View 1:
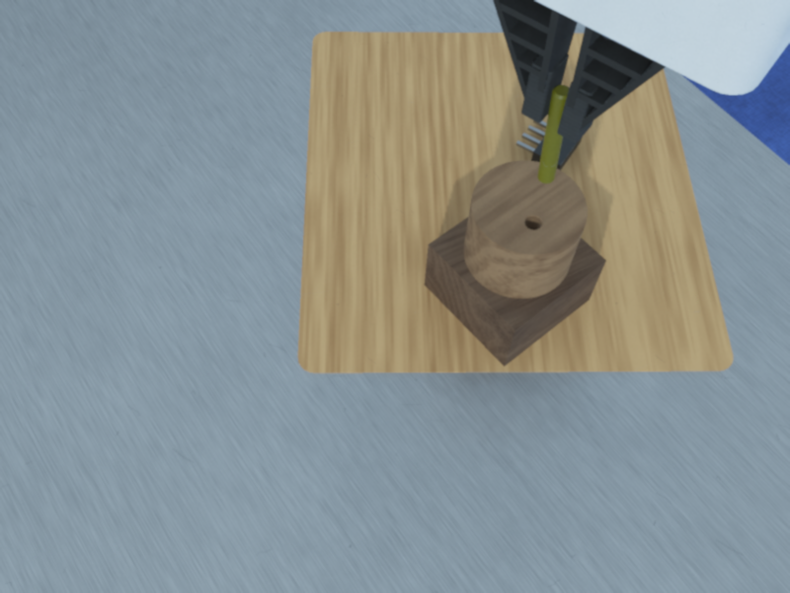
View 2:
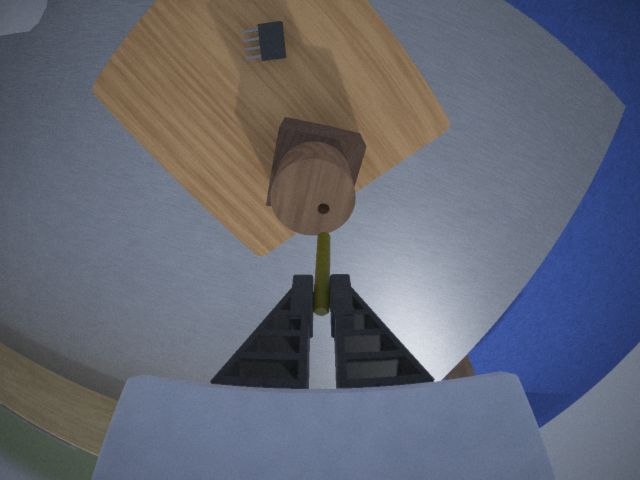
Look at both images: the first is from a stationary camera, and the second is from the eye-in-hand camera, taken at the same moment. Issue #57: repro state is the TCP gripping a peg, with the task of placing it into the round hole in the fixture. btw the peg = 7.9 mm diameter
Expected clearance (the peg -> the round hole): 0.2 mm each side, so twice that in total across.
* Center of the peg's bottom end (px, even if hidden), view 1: x=545, y=178
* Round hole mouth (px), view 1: x=533, y=222
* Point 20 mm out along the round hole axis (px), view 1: x=540, y=198
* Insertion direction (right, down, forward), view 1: [-0.02, 0.51, 0.86]
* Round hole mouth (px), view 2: x=323, y=208
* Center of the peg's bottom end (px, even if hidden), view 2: x=323, y=236
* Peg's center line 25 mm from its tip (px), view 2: x=322, y=263
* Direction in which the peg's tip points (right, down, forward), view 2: [0.03, -0.60, 0.80]
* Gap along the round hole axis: 35.4 mm
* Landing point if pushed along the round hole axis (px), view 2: x=323, y=208
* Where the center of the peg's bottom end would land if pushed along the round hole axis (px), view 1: x=533, y=222
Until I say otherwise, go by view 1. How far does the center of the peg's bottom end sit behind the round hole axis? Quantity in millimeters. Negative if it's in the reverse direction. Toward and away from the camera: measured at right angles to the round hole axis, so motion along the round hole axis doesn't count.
0.2
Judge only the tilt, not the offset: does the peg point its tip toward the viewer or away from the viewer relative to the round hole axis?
Away
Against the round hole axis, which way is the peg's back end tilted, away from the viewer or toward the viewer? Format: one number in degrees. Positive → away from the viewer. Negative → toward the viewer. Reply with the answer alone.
-2
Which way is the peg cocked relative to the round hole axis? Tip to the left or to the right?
Right
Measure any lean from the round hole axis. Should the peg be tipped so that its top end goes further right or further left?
right
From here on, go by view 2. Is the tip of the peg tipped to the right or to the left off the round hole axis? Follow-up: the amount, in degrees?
2° right
